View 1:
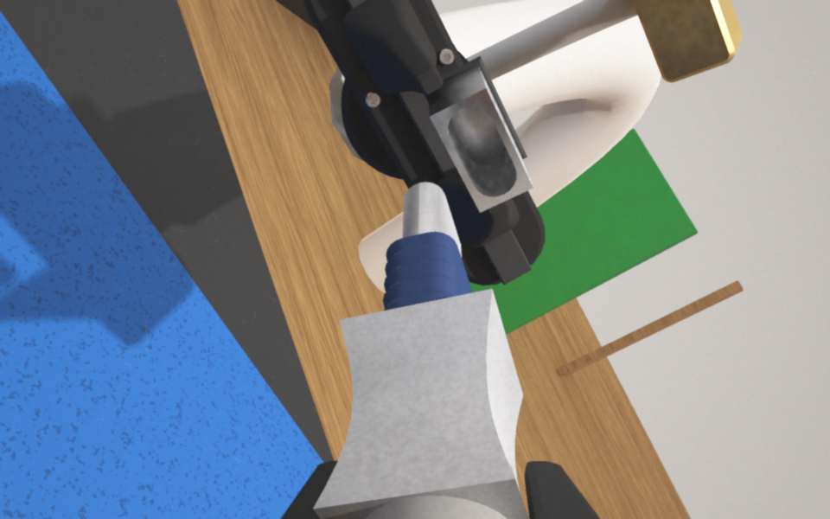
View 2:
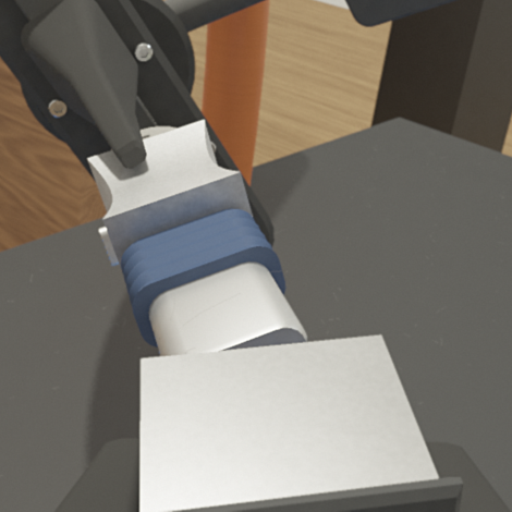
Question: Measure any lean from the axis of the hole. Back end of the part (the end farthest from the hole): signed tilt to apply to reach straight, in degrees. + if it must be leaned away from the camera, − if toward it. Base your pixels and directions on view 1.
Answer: -10°

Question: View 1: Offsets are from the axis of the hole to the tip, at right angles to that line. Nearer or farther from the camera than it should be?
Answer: farther

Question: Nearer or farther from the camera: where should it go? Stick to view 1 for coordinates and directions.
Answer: nearer

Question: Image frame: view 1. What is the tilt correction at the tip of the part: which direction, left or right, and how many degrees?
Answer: Left, 2°

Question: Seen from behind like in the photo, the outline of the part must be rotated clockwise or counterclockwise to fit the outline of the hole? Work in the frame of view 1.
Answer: counterclockwise

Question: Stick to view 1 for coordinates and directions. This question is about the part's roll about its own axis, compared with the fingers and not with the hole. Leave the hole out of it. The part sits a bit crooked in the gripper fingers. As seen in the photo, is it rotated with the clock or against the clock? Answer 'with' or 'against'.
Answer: against

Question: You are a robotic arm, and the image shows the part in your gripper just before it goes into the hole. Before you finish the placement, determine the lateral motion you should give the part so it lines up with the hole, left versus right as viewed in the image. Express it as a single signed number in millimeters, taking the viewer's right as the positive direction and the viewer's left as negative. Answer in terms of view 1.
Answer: +13.6 mm
